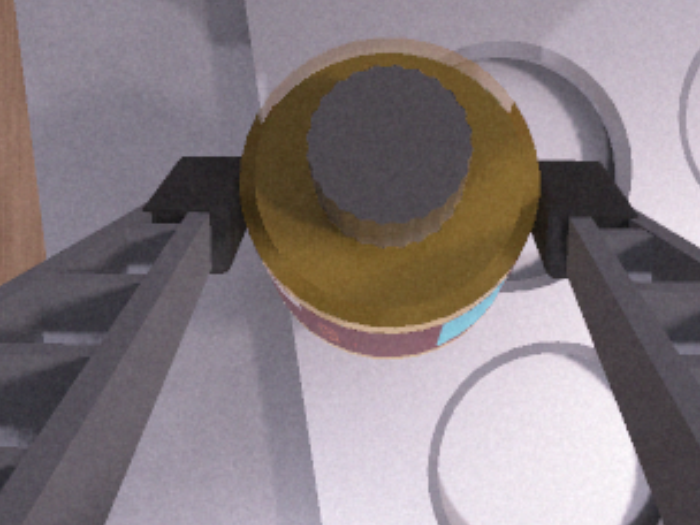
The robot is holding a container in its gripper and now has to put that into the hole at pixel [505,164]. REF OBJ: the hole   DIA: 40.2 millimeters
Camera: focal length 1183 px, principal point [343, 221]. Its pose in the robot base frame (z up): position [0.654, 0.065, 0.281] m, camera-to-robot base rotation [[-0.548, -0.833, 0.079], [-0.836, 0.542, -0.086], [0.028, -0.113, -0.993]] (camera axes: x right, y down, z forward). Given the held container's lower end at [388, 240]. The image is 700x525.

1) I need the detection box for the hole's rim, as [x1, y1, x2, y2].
[390, 51, 620, 280]
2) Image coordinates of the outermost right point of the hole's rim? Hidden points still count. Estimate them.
[620, 165]
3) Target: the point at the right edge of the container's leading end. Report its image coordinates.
[495, 238]
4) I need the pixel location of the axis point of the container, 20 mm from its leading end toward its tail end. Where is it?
[388, 207]
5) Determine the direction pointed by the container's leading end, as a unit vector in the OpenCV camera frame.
[0.03, 0.23, 0.97]
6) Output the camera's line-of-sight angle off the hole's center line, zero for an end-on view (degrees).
13
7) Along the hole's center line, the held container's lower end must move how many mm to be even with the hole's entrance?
Hard to tell when looking along the axis: roughly 26 to 48 mm. A look from the side would help.
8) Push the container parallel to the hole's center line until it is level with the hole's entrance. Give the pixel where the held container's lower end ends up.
[376, 257]
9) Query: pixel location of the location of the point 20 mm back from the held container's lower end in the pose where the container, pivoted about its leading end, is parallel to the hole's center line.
[398, 224]
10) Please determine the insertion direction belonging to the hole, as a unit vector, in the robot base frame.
[0.00, 0.00, -1.00]
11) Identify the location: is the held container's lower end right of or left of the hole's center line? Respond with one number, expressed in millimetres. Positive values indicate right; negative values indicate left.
-23
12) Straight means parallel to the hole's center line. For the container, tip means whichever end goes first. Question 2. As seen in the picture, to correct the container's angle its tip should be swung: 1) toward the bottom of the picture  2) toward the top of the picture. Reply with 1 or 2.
2
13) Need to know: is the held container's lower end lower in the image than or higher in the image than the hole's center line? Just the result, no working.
lower
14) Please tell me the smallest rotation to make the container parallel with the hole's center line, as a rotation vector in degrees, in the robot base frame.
[-1, -8, 0]
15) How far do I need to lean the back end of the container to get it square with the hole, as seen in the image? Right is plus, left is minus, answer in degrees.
4°
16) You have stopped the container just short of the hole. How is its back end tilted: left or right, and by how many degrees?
Left, 4°
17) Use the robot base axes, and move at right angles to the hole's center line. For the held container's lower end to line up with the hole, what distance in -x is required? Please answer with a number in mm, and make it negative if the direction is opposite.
-1
